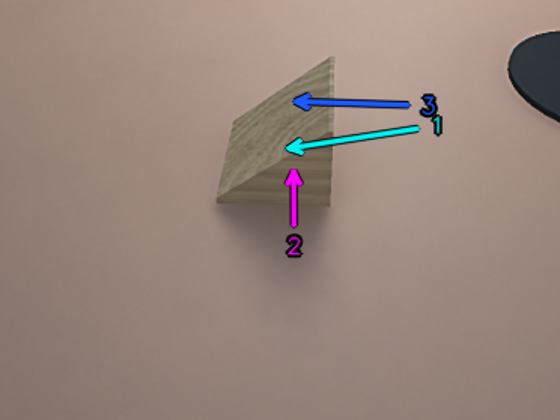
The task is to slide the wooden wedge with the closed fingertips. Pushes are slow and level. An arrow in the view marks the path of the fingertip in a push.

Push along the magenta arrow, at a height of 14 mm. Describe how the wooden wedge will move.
It slides along with almost no turn.
